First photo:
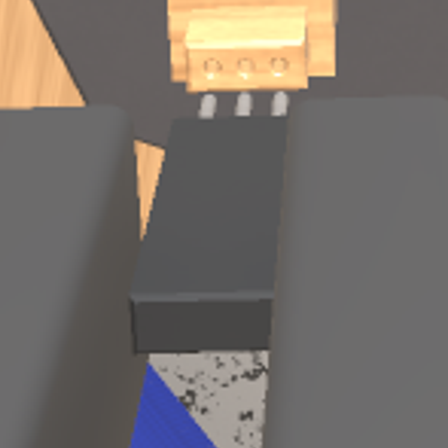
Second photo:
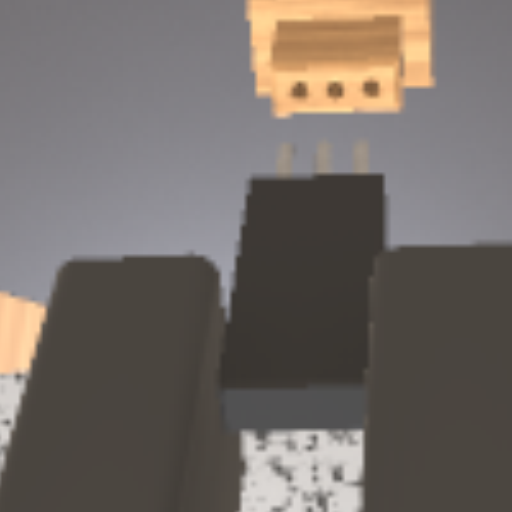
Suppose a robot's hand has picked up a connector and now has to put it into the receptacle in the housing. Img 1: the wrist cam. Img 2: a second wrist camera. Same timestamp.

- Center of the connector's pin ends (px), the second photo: [324, 147]
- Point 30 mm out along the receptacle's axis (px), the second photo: [310, 340]
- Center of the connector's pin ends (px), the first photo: [245, 99]
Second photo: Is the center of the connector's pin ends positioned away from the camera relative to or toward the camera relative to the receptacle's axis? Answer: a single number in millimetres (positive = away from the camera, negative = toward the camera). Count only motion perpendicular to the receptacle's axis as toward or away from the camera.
0.7
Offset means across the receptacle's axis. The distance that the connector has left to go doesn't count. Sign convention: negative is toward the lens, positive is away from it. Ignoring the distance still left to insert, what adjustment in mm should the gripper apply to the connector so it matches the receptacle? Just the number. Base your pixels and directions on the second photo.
-0.7
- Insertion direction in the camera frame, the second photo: [-0.02, -0.58, 0.81]
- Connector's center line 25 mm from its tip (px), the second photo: [301, 370]
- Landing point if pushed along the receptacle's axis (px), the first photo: [251, 60]
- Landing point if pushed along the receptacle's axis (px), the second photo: [329, 97]
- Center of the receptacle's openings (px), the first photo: [245, 67]
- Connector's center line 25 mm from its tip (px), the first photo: [216, 289]
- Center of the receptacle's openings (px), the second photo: [335, 89]
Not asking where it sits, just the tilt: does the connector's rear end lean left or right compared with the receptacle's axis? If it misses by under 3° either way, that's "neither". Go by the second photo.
neither
